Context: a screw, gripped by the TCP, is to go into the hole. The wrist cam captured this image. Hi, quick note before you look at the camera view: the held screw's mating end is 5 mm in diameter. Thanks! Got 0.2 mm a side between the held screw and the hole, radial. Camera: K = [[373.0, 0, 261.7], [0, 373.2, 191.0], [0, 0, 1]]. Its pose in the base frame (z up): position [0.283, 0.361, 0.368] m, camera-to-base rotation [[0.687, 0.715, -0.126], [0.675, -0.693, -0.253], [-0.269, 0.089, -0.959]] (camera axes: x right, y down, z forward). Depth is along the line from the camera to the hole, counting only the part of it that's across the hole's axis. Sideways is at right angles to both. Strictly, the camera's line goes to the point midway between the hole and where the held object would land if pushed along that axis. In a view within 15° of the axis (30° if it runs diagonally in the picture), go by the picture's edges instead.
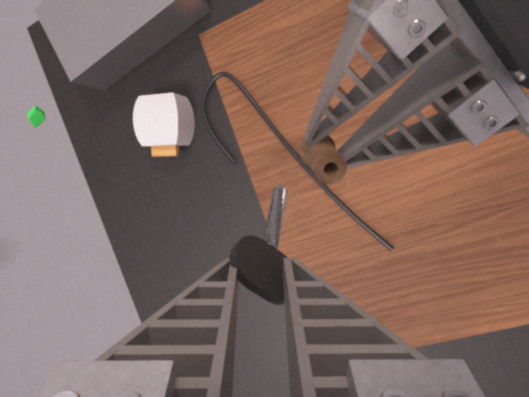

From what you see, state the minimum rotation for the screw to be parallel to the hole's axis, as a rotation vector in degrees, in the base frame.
[-18, 1, 10]
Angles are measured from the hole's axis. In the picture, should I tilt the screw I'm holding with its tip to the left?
Yes
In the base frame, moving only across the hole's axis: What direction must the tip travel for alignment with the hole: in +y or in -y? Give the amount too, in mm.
+y, 15.8 mm
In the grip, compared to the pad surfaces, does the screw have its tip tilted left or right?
Right
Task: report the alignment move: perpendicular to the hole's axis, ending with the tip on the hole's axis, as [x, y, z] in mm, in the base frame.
[11.0, 15.8, -6.1]
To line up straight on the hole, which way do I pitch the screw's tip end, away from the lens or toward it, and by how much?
Away from the lens, 6°
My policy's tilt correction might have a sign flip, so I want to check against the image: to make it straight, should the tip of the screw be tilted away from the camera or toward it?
The tip should be tilted away from the camera.
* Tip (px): [280, 190]
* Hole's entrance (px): [330, 169]
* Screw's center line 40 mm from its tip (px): [261, 289]
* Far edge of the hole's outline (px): [333, 174]
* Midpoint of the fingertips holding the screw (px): [260, 267]
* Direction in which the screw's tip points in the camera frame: [0.16, -0.63, 0.76]
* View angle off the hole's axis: 27°
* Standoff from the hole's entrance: 10.4 mm
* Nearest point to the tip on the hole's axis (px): [338, 180]
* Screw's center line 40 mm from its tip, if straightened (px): [303, 261]
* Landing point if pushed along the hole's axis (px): [276, 178]
